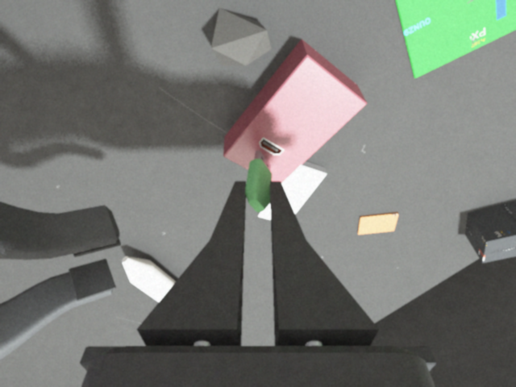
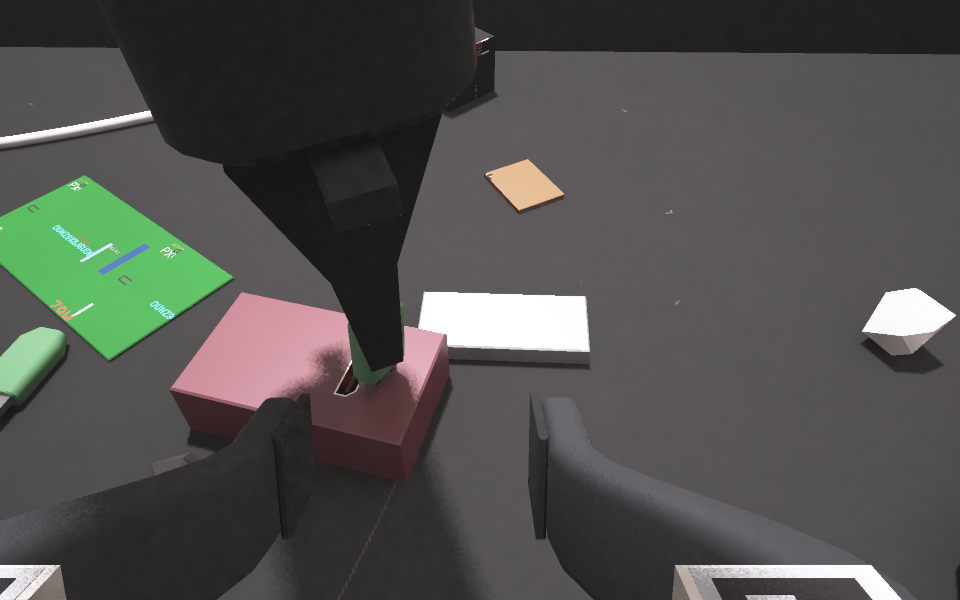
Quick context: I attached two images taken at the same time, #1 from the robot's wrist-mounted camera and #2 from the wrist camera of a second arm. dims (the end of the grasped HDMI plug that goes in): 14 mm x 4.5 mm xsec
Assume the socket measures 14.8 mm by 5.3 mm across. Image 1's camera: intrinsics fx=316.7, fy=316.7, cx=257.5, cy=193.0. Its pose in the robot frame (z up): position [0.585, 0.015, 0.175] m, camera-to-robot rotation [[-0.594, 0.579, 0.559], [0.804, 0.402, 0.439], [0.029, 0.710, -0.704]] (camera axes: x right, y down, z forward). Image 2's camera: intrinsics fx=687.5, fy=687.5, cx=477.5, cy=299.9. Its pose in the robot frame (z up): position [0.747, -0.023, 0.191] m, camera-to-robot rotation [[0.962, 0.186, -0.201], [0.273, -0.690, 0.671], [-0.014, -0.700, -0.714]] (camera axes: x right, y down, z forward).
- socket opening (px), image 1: (270, 147)
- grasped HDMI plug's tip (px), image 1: (262, 158)
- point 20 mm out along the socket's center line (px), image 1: (272, 169)
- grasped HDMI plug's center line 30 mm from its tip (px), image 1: (257, 194)
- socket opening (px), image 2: (353, 376)
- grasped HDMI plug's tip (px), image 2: (380, 379)
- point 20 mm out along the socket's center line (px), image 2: (343, 333)
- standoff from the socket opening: 1.0 mm
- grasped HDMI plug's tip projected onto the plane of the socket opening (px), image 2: (380, 381)
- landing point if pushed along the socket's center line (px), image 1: (262, 157)

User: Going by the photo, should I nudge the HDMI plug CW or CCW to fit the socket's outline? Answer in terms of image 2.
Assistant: Nudge it 22.1° CCW.

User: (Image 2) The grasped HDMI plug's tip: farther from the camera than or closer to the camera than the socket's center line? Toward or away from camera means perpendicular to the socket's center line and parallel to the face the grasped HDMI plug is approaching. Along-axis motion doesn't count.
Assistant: closer

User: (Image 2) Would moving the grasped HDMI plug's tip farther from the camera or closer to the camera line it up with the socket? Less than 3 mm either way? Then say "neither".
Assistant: farther

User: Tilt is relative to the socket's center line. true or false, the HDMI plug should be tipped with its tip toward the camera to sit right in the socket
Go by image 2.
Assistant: true

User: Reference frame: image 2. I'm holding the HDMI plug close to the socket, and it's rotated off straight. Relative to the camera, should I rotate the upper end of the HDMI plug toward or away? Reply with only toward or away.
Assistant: away

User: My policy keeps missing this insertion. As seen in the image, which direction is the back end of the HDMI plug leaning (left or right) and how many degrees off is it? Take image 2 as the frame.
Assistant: Right, 3.3 degrees

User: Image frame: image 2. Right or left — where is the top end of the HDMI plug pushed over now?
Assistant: It is pushed over to the right.

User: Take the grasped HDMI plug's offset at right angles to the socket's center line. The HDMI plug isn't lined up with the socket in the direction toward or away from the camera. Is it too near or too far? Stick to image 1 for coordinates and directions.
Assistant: Too far

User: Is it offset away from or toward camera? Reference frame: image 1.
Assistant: Away

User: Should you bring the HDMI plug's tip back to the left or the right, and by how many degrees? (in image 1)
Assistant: The left, 6.8°

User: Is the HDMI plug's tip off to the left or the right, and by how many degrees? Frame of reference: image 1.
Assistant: The right, 6.8°
